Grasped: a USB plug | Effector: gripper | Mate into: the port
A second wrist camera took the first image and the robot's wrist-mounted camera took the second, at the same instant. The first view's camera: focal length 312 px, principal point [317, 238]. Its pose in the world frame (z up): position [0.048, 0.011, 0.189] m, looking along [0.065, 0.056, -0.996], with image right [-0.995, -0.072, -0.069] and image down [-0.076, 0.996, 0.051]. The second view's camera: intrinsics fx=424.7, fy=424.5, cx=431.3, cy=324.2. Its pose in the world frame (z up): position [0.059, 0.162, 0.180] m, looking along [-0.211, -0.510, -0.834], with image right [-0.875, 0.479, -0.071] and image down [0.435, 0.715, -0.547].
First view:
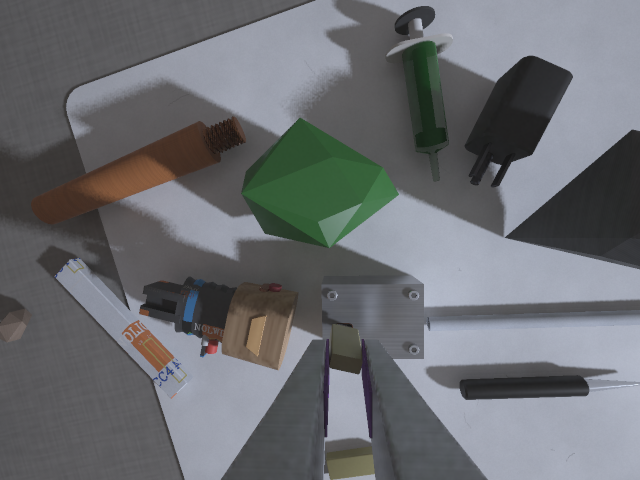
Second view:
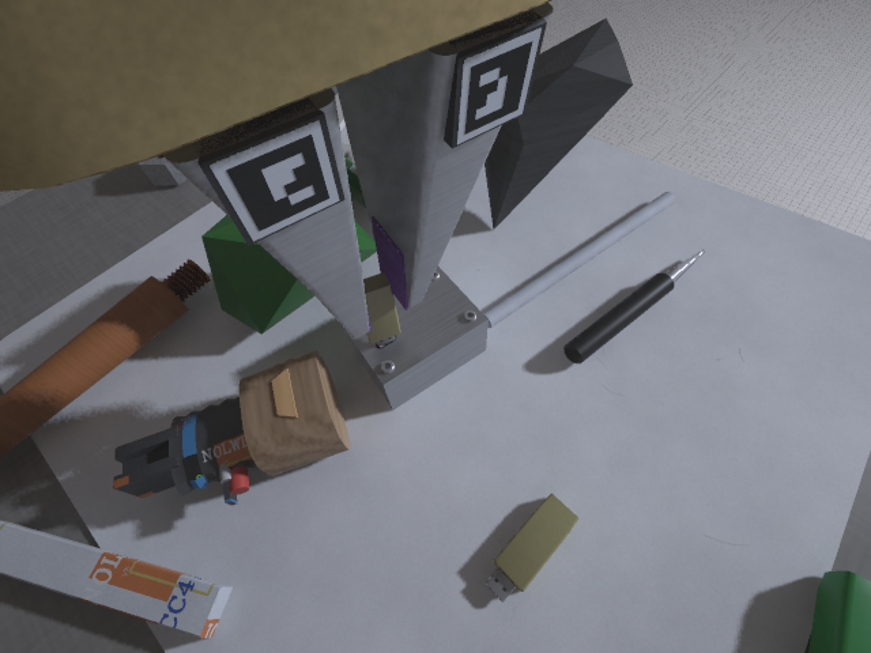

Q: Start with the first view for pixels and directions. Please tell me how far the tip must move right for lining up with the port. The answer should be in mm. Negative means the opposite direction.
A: 0.0
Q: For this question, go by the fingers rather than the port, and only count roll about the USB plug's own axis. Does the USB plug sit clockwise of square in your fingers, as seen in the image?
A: Yes
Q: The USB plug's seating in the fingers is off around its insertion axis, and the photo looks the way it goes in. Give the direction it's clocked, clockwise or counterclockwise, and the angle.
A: clockwise, 12°
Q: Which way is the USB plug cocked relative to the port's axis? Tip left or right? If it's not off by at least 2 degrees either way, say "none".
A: none
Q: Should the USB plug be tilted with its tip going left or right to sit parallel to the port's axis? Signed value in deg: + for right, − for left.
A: 0
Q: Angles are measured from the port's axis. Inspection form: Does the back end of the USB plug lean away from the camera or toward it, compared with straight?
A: The back end leans 2° away from the camera.
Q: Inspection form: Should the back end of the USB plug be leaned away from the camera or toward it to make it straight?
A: The back end should be leaned 2° toward the camera.
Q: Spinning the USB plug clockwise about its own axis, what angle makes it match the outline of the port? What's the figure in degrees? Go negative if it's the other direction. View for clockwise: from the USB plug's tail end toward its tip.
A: -12
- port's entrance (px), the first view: [343, 326]
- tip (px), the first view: [343, 327]
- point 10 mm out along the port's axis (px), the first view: [343, 333]
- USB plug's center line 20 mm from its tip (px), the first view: [344, 343]
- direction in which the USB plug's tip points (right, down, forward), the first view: [0.06, -0.09, 0.99]
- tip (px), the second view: [385, 341]
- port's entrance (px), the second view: [385, 341]
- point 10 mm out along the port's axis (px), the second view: [382, 328]
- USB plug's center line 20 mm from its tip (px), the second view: [378, 315]
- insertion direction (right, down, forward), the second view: [0.07, 0.55, 0.83]
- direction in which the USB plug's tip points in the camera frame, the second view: [0.04, 0.53, 0.85]
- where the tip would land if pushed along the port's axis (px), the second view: [386, 341]
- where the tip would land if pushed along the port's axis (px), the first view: [343, 326]
